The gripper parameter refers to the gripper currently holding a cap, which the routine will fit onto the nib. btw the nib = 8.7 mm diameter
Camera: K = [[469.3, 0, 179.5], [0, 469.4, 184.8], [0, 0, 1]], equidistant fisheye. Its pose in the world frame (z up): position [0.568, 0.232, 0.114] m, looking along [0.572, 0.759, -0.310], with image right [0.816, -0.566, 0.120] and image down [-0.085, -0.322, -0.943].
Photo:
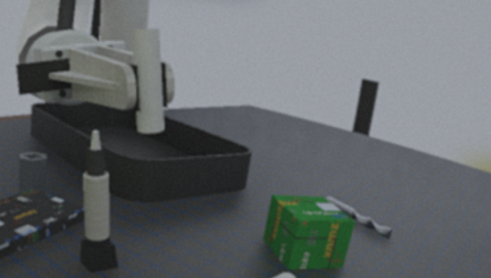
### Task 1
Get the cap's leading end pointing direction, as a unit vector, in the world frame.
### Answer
[0.14, -0.08, -0.99]
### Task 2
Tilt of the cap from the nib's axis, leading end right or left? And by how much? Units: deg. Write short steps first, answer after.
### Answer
Leading end at x=150, y=130
30 mm back along its center line: x=147, y=62
If it were straight, that would be at x=153, y=62
The difference has a component of 6.0 px left
At about 2.35 px/mm, that's 6.0 / 2.35 = 2.6 mm
Its rear end leans asin(2.6 / 30) = 5° that way, so its leading end points right
=> Right, 5°
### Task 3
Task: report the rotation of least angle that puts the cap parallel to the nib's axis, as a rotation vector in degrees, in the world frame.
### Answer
[4, 3, 0]
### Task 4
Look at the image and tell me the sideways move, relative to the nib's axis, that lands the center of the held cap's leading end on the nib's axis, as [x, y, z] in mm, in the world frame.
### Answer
[-20.2, 14.1, -1.8]
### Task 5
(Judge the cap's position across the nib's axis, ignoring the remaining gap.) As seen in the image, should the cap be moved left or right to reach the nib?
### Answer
Left
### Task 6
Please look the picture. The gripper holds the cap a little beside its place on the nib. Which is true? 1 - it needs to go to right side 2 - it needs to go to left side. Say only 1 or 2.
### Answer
2
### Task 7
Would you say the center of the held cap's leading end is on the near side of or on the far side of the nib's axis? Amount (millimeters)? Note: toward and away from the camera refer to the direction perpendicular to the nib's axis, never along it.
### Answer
Unclear from this view: somewhere between 5.0 mm to the near side and 5.0 mm to the far side. A closer look or another angle would help.
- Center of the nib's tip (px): x=95, y=131
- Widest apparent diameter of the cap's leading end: 26 px
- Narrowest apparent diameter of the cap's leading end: 6 px
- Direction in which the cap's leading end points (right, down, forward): [0.04, 0.94, 0.33]
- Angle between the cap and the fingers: 90°
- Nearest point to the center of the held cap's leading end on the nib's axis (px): x=95, y=128
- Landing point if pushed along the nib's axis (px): x=150, y=133
